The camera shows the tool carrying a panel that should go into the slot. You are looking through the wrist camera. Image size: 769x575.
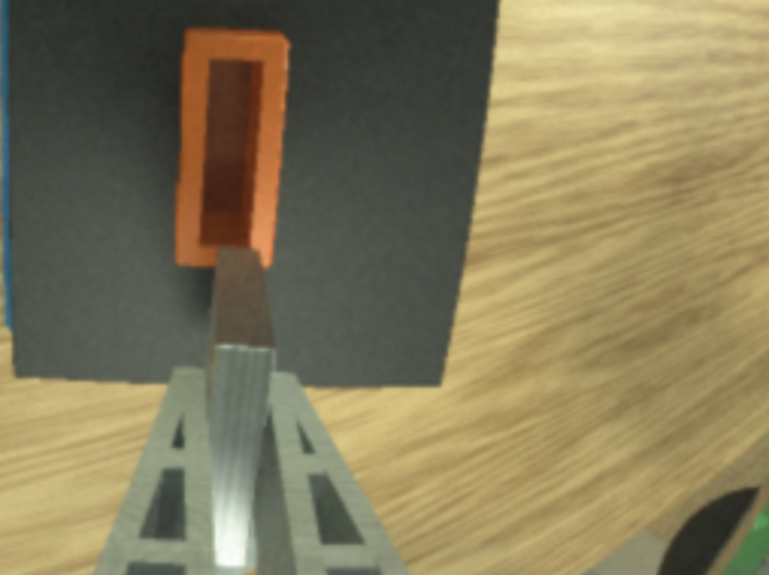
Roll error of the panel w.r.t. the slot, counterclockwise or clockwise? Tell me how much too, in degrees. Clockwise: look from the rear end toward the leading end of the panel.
Clockwise, 2°
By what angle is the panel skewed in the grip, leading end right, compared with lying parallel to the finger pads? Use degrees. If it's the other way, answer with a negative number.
4
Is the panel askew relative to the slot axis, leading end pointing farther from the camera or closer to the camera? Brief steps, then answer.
Leading end at [229, 334]
30 mm back along its center line: [230, 413]
If it were straight, that would be at [243, 440]
The difference has a component of 27.4 px closer to the camera
At about 6.07 px/mm, that's 27.4 / 6.07 = 4.5 mm
Its rear end leans asin(4.5 / 30) = 9° that way, so its leading end points farther from the camera
So: Farther
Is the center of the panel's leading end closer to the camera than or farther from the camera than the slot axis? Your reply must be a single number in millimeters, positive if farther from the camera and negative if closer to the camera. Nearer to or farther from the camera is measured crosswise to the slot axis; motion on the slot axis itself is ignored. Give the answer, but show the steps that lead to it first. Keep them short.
Leading end at [229, 334], slot at [230, 156]
Gap along the axis ≈ 9.0 mm
Pushed straight in, it lands at [225, 310]
Its miss has a component of 150.3 px farther from the camera
Scale that way ≈ 5.51 px/mm
Offset = 150.3 / 5.51 = 27.3 mm
So: 27.3
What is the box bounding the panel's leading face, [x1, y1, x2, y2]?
[199, 245, 259, 418]
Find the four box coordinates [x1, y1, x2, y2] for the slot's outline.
[198, 58, 264, 248]
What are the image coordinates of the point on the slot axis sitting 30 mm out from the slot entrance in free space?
[248, 224]
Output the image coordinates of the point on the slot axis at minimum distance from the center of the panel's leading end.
[235, 173]
